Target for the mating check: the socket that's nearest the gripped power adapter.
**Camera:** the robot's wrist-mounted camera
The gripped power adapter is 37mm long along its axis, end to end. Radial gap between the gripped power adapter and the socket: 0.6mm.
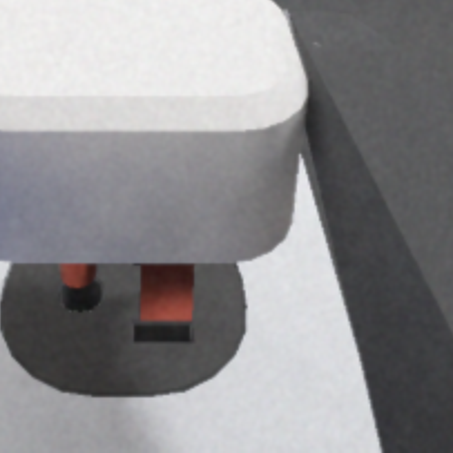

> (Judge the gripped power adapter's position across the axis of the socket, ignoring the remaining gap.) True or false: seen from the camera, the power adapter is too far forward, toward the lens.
True
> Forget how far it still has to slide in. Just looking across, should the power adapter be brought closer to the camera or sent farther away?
farther away
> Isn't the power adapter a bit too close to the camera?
Yes
